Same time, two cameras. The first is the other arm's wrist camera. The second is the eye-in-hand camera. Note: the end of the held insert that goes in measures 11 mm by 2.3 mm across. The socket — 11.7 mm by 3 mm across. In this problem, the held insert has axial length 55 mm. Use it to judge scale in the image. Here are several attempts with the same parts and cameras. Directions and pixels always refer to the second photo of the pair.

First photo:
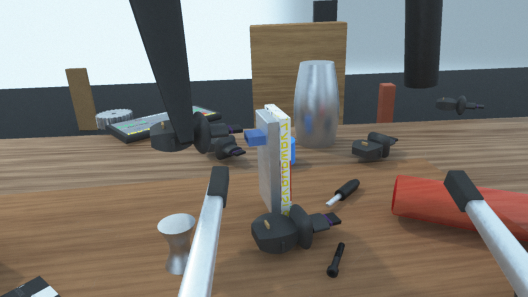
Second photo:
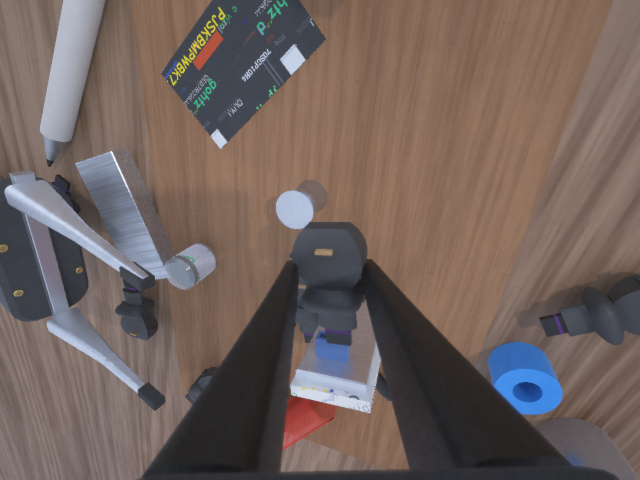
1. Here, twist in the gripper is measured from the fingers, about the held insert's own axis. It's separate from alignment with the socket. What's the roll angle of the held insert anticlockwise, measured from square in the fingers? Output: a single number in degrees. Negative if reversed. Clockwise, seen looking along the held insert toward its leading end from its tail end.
-18
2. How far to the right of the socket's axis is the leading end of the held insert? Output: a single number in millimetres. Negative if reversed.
+3.0
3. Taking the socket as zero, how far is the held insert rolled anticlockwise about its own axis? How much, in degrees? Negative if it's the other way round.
0
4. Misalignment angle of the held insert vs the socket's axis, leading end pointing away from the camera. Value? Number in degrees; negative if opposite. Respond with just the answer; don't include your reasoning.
+1
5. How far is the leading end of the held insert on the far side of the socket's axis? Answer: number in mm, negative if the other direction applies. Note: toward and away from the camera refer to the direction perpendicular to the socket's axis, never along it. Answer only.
-6.6
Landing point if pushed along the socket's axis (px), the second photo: [339, 346]

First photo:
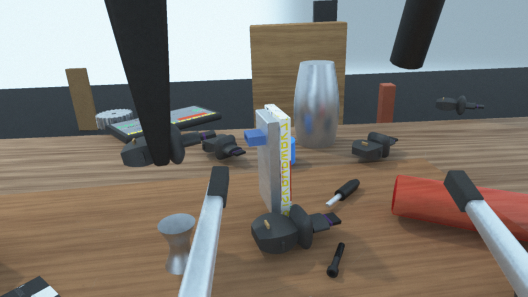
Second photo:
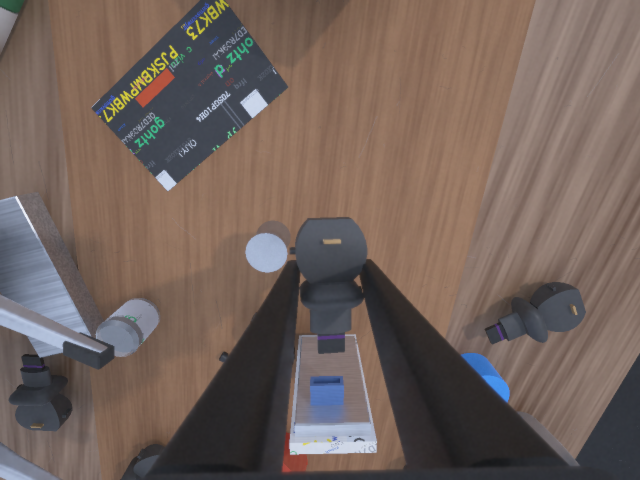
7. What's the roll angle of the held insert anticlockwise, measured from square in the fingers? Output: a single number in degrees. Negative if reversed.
+5
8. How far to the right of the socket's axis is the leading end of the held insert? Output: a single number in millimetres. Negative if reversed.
+2.0
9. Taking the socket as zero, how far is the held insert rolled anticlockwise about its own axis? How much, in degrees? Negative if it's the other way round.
+5
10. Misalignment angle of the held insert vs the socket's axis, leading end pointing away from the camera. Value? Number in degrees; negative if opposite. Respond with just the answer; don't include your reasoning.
-7
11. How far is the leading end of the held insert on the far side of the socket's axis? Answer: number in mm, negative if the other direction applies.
-5.2
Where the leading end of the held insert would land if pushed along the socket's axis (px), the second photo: [331, 389]
